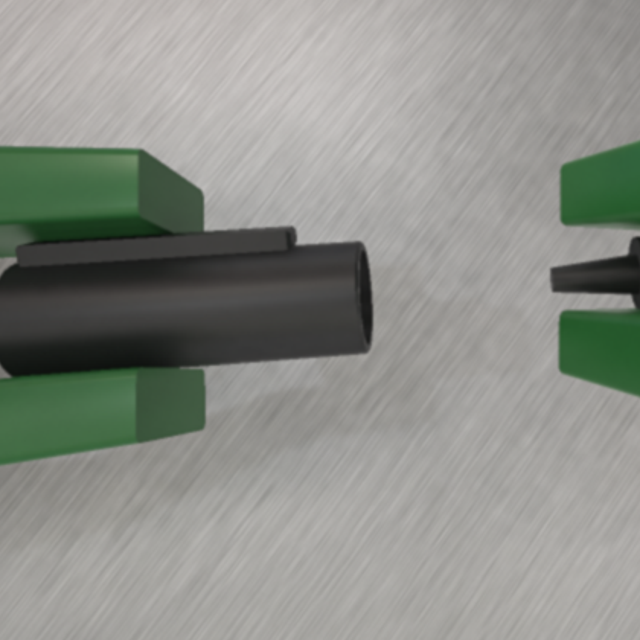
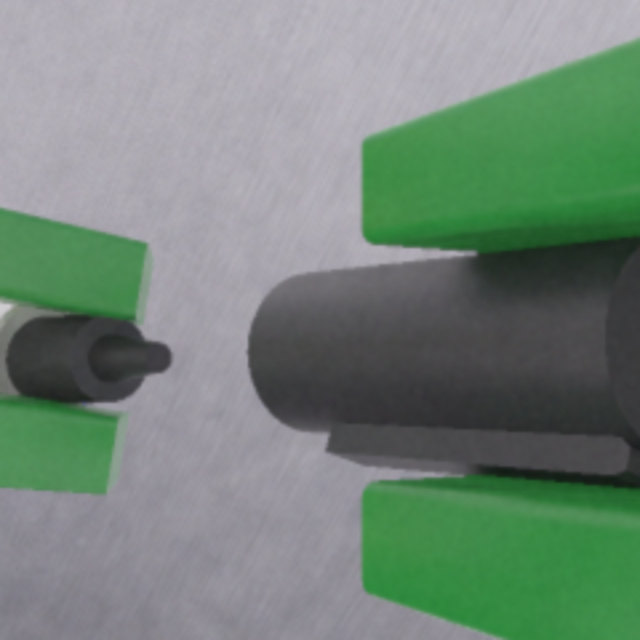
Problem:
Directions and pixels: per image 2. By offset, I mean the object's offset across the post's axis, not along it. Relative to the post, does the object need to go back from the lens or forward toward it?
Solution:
Forward toward the lens, 3 mm.

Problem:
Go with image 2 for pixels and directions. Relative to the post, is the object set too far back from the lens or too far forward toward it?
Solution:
Too far back from the lens, 3 mm.

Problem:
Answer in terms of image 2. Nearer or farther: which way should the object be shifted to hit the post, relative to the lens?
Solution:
Nearer
